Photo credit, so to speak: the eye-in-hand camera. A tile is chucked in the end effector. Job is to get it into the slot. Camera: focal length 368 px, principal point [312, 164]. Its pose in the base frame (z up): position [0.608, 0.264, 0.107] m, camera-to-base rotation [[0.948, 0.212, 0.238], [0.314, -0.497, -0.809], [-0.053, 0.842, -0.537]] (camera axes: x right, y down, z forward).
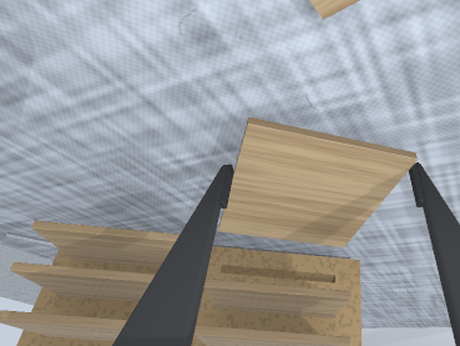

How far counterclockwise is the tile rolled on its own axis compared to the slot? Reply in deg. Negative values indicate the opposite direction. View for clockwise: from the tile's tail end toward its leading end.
3

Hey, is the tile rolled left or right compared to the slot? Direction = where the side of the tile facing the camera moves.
right

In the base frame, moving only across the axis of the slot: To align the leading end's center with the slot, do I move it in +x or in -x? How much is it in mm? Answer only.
-x, 0.1 mm

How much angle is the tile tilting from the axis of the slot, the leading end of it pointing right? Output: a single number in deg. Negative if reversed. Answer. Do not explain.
-11

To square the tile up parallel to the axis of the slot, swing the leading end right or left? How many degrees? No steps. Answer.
right, 11°

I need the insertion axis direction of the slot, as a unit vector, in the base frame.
[0.20, -0.98, 0.00]

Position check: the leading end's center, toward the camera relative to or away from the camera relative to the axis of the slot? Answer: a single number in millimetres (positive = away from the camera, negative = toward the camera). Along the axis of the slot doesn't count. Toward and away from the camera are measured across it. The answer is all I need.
9.0

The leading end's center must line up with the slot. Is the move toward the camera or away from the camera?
toward

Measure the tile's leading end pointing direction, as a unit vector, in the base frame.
[0.00, -0.99, 0.14]

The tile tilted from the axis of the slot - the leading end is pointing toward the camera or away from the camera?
toward

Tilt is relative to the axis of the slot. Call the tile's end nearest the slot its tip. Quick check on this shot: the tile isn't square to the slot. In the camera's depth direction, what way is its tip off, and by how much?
Toward the camera, 9°

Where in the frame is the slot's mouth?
[278, 273]

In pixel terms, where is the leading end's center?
[283, 236]

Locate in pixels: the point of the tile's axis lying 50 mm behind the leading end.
[314, 180]

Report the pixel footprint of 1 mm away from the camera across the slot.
1.7

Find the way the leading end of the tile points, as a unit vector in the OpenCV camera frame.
[-0.32, 0.61, 0.72]

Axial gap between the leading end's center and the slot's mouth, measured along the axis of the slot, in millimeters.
Unclear from this far: roughly 18 to 42 mm. A closer look would help.

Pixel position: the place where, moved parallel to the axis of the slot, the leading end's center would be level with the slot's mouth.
[280, 259]

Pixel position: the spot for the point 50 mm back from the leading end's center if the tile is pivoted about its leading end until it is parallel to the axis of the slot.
[290, 192]
